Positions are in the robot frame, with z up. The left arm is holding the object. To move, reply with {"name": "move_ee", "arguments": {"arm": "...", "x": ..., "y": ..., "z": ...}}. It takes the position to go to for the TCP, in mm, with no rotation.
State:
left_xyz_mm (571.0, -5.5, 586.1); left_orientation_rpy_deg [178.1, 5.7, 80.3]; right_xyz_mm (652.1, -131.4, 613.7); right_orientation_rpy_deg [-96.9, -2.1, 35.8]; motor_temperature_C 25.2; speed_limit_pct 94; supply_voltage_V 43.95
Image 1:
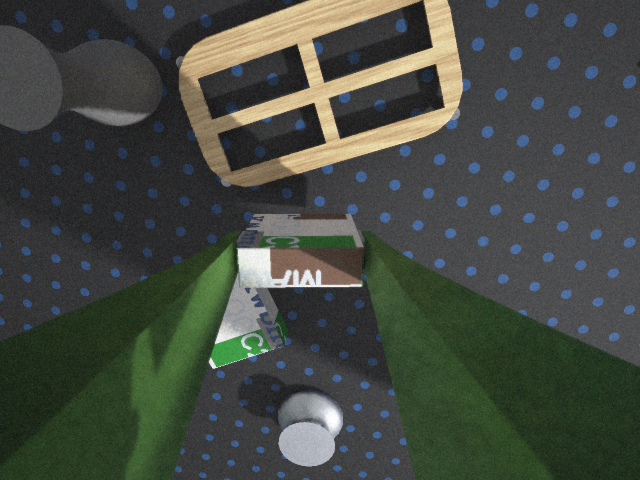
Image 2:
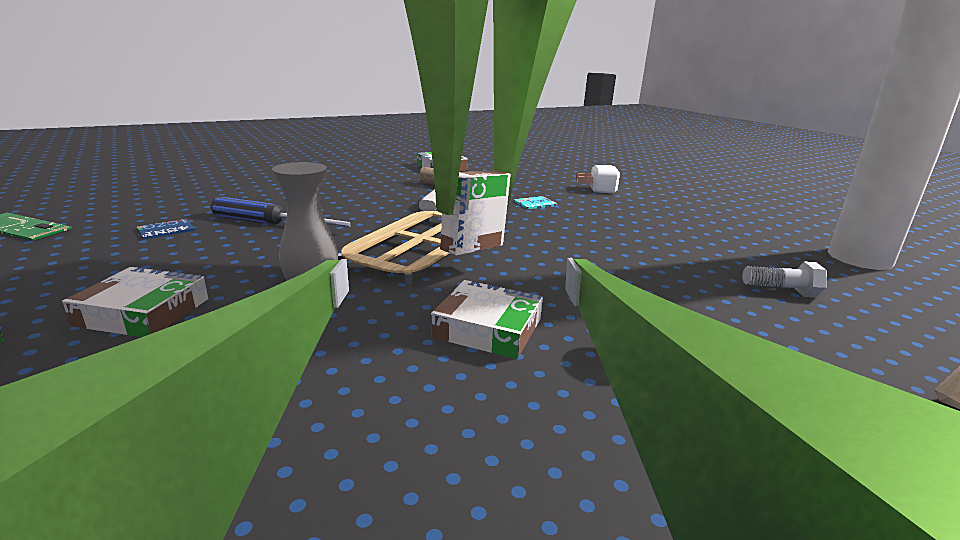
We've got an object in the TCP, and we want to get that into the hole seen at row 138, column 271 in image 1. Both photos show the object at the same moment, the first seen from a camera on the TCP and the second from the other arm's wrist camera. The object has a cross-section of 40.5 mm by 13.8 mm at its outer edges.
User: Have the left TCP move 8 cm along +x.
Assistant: {"name": "move_ee", "arguments": {"arm": "left", "x": 651.0, "y": -5.5, "z": 586.1}}
